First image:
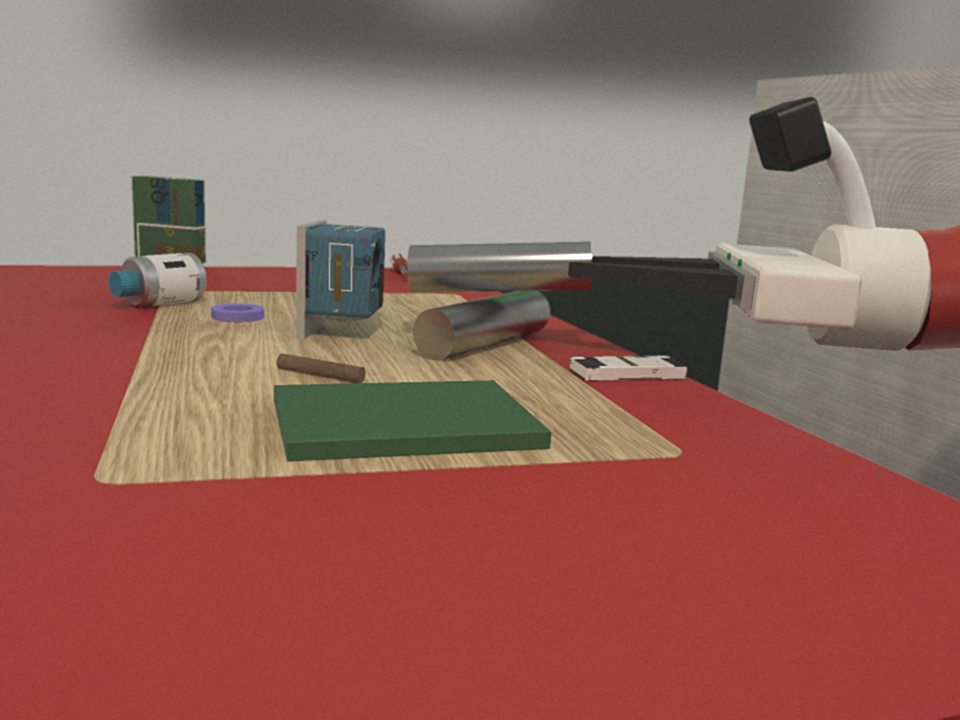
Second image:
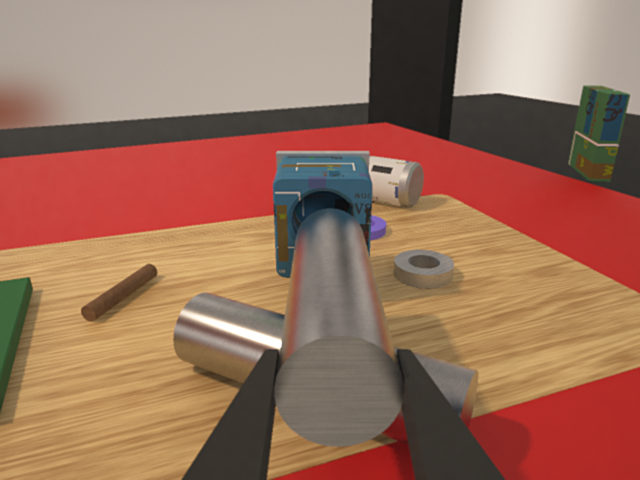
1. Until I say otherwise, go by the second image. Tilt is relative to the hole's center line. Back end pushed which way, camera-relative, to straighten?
Away from the camera.
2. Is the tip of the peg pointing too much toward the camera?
No
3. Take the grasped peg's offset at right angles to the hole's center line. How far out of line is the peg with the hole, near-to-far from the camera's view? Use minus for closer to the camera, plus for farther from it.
+1 mm
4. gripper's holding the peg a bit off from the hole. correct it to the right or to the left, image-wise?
to the left
